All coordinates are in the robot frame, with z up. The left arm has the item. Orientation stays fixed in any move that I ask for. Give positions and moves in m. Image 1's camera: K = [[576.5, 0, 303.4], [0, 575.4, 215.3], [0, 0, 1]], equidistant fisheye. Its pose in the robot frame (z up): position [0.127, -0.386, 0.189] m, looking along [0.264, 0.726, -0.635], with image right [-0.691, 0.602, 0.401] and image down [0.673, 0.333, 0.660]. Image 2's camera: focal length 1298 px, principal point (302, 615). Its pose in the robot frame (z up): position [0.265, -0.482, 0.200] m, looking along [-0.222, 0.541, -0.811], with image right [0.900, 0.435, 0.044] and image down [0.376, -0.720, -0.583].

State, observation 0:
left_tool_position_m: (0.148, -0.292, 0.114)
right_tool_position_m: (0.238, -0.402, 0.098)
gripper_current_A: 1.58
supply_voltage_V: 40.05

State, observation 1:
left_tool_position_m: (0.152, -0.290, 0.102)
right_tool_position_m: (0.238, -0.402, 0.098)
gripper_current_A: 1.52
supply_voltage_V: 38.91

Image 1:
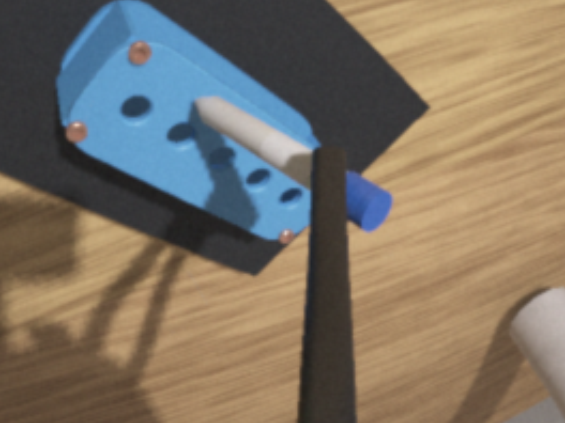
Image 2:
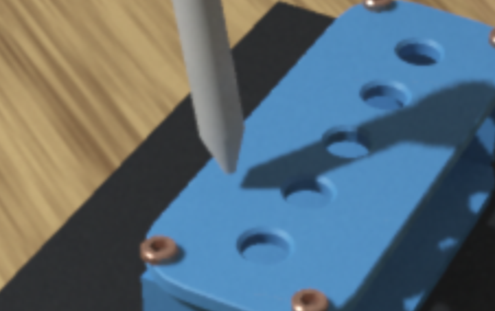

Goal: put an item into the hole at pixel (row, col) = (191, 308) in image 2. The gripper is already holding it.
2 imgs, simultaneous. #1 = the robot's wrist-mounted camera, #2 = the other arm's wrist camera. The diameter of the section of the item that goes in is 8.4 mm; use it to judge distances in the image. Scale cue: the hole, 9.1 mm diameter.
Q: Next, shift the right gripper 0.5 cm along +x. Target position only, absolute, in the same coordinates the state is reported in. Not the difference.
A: (0.243, -0.402, 0.098)
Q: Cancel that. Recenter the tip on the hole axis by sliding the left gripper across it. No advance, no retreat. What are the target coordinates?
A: (0.165, -0.284, 0.102)
